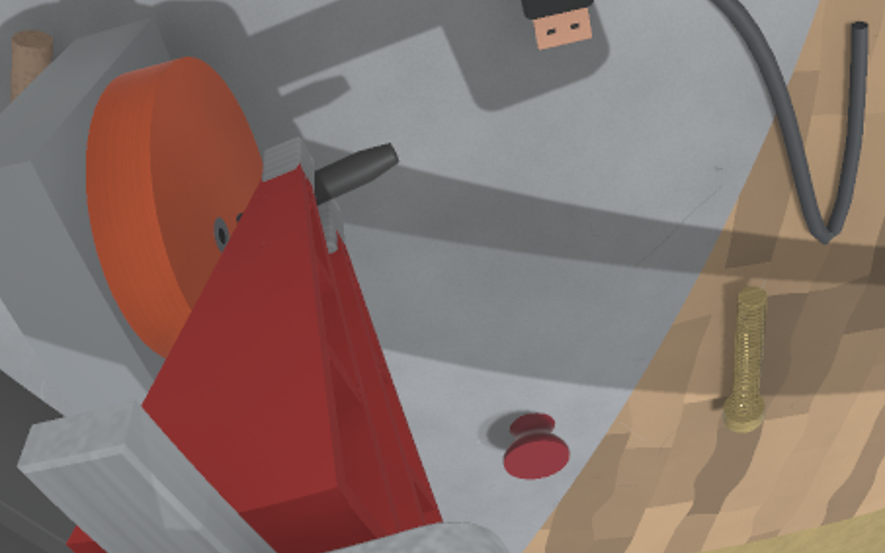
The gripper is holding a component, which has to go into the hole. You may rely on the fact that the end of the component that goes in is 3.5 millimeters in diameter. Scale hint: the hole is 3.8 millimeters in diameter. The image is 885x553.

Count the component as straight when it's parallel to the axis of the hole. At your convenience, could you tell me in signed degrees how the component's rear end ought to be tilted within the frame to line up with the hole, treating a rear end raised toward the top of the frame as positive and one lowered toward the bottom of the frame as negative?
-11.3°
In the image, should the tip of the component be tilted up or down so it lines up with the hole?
up
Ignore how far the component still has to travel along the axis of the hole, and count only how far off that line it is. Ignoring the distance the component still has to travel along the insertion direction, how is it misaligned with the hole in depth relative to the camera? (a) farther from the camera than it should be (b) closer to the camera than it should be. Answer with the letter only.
a
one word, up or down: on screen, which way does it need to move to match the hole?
down
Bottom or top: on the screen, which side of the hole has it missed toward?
top
